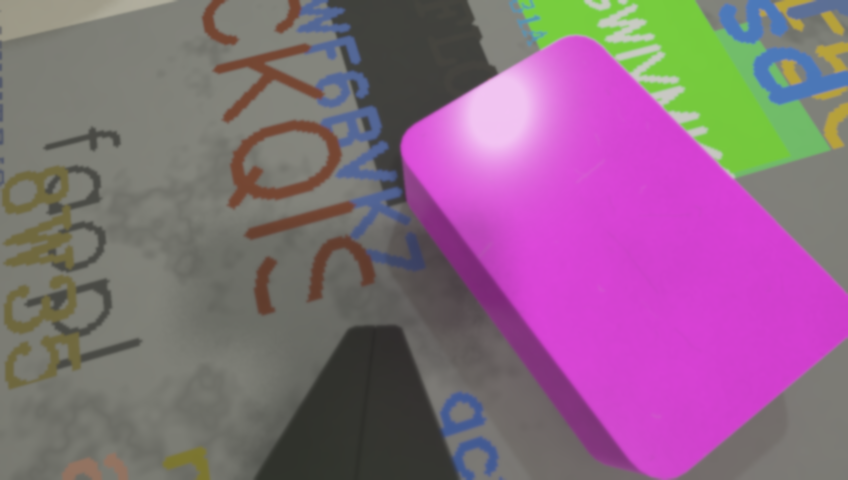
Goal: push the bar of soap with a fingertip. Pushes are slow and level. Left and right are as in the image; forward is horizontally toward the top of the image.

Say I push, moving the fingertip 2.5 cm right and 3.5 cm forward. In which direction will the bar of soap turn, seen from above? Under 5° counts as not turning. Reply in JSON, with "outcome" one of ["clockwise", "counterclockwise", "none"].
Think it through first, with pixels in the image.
The push goes from (376, 331) to (495, 168).
In the image, it goes mostly up.
The center of mass is at (594, 242). Projected to the push's height, it's at (602, 233).
The push's line passes left of the center of mass.
Pushing up, left of the center of mass, turns it clockwise.
Answer: {"outcome": "clockwise"}
